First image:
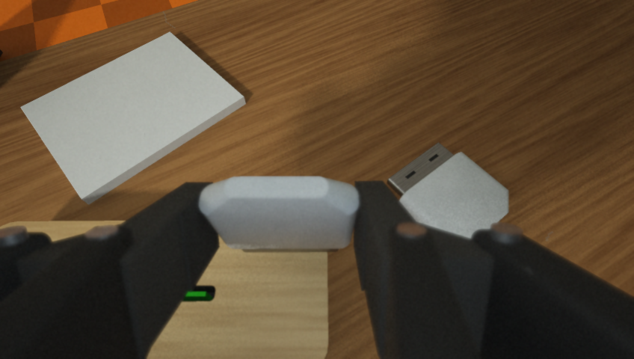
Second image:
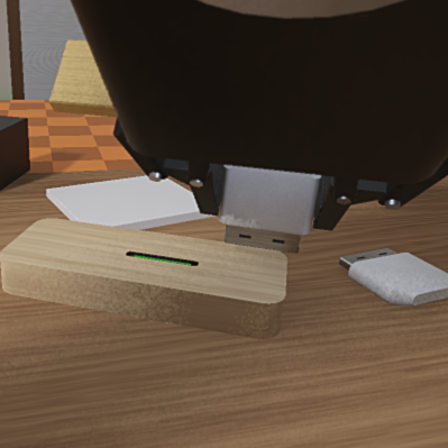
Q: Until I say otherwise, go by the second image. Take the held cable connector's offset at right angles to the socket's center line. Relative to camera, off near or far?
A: Far

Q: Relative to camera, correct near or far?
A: Near

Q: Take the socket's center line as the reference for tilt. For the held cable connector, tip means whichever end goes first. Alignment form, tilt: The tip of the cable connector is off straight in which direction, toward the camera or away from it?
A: The tip is off straight by 2° away from the camera.

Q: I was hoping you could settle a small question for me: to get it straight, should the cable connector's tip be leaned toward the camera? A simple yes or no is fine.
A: Yes

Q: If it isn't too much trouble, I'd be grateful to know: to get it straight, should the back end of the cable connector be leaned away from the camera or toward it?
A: Away

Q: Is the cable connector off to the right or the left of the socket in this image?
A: The right

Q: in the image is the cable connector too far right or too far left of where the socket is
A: too far right
